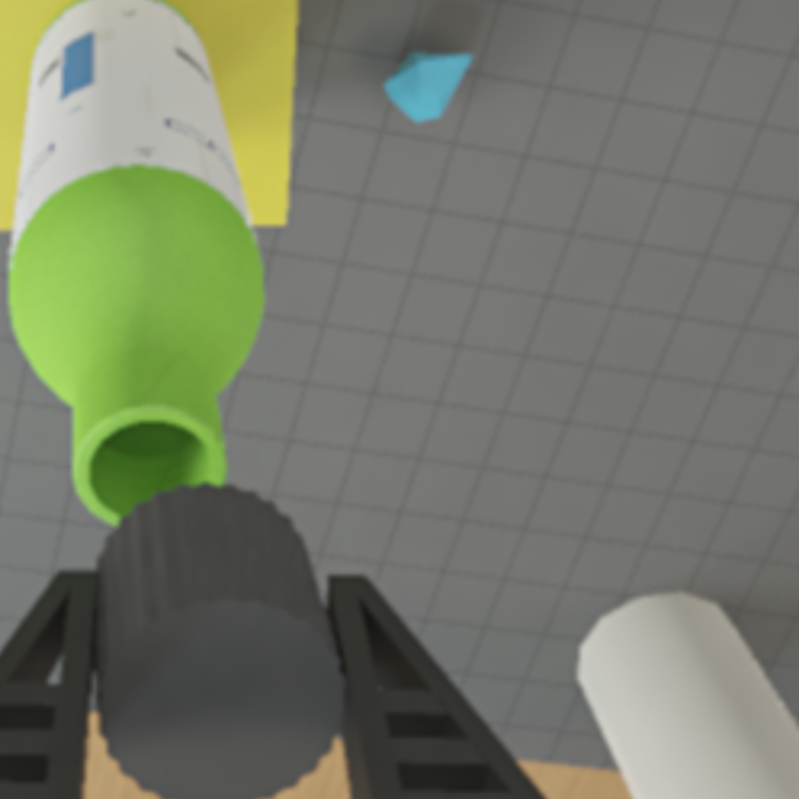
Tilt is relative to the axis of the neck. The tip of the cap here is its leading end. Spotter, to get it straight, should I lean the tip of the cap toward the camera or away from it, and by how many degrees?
Toward the camera, 7°

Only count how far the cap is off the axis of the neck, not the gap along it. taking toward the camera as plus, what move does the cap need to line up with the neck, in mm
+4.8 mm

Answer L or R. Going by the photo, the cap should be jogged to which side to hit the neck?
L

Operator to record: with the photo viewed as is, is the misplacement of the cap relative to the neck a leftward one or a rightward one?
Rightward

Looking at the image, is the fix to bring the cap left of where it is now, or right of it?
The fix is to bring it left.
